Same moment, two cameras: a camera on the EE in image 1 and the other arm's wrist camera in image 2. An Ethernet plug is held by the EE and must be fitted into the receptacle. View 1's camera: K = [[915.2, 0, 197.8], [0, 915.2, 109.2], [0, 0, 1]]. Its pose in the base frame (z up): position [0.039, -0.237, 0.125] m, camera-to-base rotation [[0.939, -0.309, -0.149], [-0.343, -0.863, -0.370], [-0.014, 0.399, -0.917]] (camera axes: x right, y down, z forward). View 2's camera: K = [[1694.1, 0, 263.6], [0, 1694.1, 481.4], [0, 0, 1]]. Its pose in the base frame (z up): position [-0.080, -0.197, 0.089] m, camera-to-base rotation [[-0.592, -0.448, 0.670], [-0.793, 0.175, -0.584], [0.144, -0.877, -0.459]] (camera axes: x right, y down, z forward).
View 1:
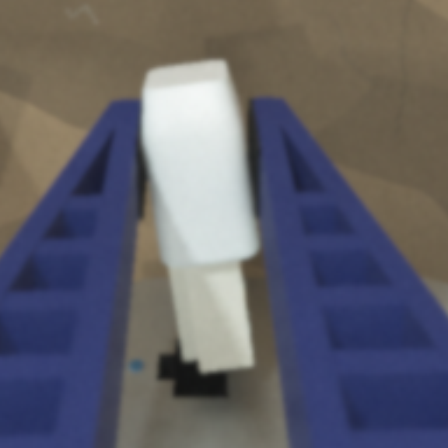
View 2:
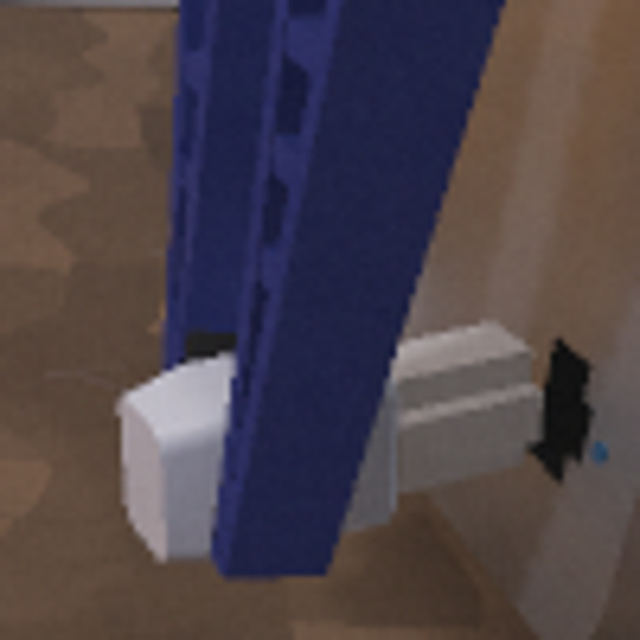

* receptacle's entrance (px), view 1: [200, 366]
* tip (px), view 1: [226, 347]
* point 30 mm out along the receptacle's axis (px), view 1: [197, 163]
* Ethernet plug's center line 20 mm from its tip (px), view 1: [204, 203]
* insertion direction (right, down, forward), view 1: [0.01, 0.92, 0.40]
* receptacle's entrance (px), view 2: [558, 409]
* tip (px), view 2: [511, 392]
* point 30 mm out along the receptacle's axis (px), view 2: [249, 410]
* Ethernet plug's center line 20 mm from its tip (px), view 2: [317, 437]
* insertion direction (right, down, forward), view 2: [0.94, -0.02, 0.33]
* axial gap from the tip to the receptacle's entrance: 3.3 mm
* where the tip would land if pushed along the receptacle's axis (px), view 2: [543, 392]
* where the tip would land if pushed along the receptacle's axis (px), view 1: [226, 367]

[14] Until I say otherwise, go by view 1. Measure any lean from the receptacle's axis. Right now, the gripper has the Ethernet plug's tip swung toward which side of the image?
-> Right

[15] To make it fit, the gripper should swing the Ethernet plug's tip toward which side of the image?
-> Left

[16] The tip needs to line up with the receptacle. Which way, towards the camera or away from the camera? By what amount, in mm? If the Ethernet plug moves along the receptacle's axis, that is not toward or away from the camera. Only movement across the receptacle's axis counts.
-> away, 0.2 mm

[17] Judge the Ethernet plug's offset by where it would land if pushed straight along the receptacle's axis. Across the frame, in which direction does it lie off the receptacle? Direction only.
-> right

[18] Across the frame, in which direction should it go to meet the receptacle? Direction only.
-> left

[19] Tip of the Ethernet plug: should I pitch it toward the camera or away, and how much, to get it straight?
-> Away, 9°

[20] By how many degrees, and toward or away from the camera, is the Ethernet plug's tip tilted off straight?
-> 9 degrees, toward the camera.
